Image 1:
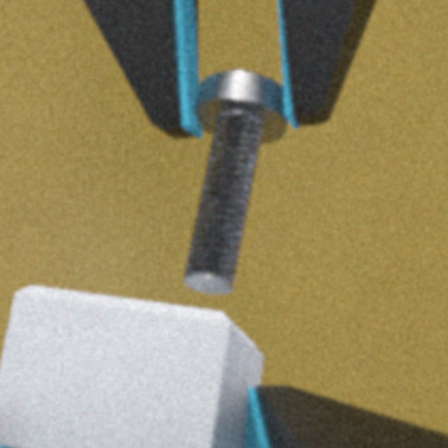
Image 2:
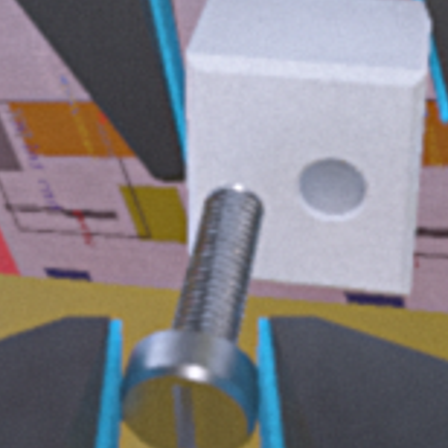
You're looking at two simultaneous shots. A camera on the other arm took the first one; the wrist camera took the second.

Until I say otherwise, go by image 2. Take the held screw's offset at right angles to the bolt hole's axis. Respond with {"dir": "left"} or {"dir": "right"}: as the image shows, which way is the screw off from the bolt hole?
{"dir": "left"}
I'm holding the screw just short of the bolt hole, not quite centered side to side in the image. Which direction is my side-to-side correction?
Rightward.
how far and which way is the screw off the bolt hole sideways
8.7 mm left
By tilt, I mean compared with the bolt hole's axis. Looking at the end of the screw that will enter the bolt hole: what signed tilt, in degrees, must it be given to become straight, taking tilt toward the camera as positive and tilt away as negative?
-8°
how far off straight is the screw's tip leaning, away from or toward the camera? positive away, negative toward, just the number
-8°
